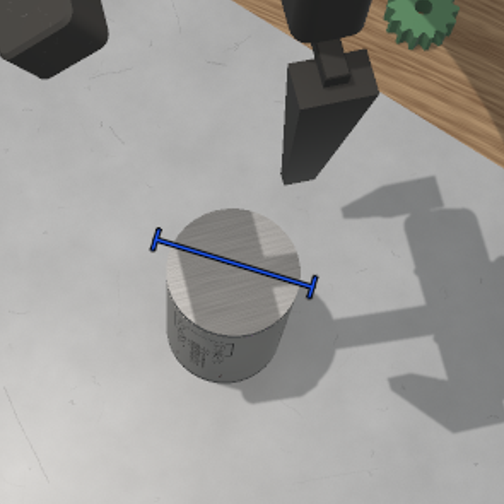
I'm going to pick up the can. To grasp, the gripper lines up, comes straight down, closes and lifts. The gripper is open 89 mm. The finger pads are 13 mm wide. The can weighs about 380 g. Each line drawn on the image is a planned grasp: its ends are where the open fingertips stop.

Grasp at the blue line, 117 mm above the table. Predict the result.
The fingers miss it, and close on air.
